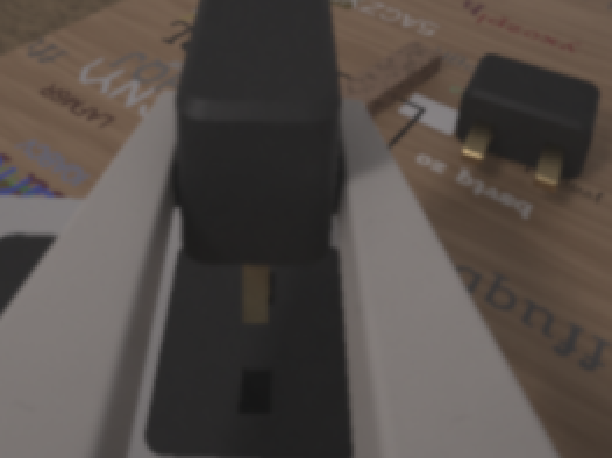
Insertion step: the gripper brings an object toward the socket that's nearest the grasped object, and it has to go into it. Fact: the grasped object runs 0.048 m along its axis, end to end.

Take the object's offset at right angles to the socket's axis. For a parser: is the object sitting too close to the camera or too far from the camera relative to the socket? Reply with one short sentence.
It is too far from the camera.

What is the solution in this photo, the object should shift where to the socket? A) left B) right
B

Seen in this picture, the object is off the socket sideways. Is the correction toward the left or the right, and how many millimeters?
Toward the right, 0.9 mm

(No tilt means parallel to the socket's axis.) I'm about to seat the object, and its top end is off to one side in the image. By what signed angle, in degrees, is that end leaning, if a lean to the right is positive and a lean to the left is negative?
-2°
